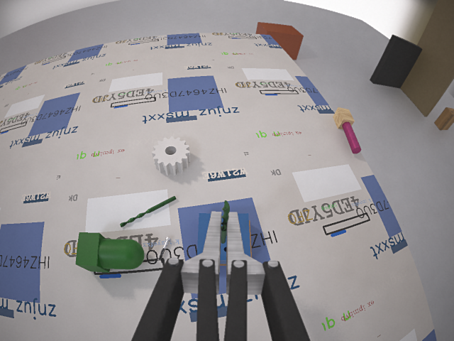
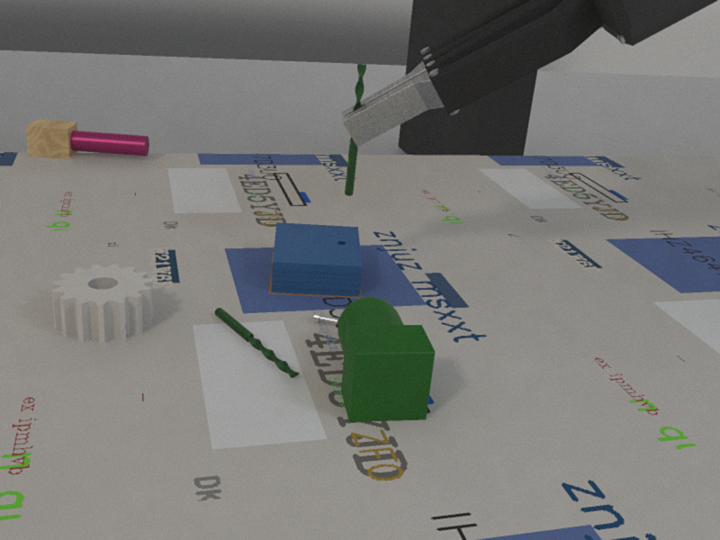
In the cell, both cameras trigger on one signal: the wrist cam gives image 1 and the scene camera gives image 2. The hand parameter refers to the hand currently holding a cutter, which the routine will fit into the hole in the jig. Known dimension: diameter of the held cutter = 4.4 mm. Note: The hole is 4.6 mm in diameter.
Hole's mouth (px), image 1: (226, 249)
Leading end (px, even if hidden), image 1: (222, 241)
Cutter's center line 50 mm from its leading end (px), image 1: (225, 216)
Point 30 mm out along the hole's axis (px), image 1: (227, 239)
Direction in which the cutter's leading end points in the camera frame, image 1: [-0.05, 0.56, 0.83]
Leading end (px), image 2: (348, 194)
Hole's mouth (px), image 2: (341, 243)
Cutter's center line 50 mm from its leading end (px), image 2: (358, 98)
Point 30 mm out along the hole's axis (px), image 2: (346, 191)
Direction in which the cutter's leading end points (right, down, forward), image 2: [-0.10, 0.89, 0.45]
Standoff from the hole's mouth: 29.4 mm
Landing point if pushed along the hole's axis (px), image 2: (344, 245)
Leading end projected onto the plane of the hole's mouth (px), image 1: (222, 250)

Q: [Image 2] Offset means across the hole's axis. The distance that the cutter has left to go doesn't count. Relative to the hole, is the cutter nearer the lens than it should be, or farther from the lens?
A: Nearer

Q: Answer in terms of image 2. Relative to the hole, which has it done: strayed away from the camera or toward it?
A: toward

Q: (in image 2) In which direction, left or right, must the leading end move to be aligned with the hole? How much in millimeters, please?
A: Left, 1.5 mm

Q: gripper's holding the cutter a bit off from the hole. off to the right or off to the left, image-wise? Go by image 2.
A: to the right

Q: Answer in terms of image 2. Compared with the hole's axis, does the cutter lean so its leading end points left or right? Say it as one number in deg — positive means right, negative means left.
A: -0.9

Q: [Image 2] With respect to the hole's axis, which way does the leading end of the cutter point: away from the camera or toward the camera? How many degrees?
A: Toward, 1.4 deg

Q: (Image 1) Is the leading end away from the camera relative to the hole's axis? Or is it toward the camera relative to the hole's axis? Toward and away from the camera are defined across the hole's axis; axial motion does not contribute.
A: Toward
